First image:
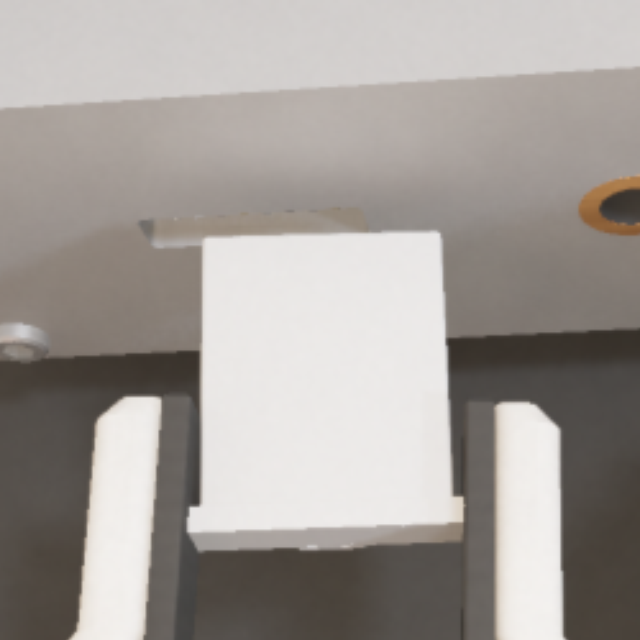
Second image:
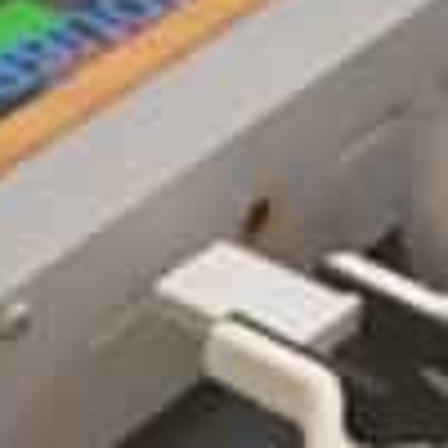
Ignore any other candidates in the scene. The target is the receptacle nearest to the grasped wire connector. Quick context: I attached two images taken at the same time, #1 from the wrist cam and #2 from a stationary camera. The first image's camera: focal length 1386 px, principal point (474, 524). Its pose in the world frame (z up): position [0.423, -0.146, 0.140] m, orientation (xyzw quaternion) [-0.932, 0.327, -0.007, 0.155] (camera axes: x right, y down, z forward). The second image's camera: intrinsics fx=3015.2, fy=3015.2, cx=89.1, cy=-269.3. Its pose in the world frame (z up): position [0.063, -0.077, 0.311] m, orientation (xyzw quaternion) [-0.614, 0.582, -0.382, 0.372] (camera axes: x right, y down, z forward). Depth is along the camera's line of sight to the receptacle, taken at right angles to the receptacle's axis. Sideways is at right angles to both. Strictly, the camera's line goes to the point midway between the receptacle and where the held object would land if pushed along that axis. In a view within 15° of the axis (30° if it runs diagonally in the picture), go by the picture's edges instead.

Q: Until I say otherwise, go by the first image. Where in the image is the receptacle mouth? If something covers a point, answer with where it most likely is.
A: (254, 228)
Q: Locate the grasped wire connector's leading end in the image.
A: (323, 245)
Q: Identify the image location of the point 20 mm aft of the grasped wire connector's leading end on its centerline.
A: (328, 477)
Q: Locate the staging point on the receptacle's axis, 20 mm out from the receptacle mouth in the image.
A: (246, 446)
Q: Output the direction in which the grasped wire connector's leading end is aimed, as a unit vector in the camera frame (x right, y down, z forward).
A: [-0.05, -0.95, 0.30]
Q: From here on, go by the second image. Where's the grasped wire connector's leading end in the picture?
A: (185, 275)
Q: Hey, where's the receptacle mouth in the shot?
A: (130, 310)
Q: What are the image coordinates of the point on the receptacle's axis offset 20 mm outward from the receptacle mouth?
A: (237, 364)
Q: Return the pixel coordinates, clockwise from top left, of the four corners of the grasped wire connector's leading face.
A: (151, 284), (222, 240), (218, 266), (147, 311)
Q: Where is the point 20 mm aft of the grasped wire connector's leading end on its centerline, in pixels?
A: (296, 327)
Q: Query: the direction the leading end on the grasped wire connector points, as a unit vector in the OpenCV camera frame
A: [-0.80, -0.29, 0.53]
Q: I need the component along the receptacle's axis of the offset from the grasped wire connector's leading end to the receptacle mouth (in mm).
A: 4.7 mm
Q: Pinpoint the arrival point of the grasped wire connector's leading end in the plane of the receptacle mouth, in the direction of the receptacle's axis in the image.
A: (160, 263)
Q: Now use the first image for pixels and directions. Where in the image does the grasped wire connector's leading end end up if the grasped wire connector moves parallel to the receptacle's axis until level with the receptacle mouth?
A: (324, 194)
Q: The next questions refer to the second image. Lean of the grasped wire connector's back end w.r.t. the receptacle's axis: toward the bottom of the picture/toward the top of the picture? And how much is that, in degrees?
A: Up, 1.3 deg
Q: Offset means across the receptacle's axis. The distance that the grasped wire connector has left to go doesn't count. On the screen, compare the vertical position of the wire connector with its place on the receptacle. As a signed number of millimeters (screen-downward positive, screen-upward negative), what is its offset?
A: -8.3 mm
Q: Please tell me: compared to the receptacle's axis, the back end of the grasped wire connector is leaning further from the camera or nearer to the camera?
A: Further
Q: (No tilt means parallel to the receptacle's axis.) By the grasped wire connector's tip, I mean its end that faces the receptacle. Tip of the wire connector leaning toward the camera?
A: Yes
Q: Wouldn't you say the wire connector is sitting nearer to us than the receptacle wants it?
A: No
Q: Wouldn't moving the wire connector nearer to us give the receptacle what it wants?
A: Yes
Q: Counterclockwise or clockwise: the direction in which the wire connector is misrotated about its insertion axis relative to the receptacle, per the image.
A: clockwise
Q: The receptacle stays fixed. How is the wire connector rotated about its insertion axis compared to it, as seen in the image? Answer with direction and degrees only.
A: clockwise 7.2 degrees
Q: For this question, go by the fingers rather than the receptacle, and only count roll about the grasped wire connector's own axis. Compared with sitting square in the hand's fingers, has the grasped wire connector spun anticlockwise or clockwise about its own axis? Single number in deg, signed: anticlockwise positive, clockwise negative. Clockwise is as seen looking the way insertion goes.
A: 0.0
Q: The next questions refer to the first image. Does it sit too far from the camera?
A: No.
